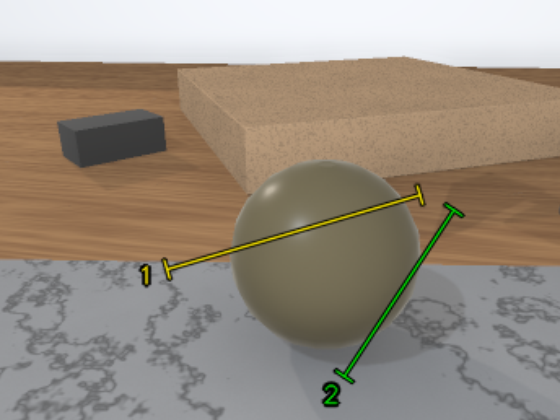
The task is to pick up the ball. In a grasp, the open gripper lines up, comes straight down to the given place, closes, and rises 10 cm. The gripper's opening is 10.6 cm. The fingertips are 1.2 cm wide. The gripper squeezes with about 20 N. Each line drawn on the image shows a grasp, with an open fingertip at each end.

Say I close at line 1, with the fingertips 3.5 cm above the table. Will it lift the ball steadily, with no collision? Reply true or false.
true
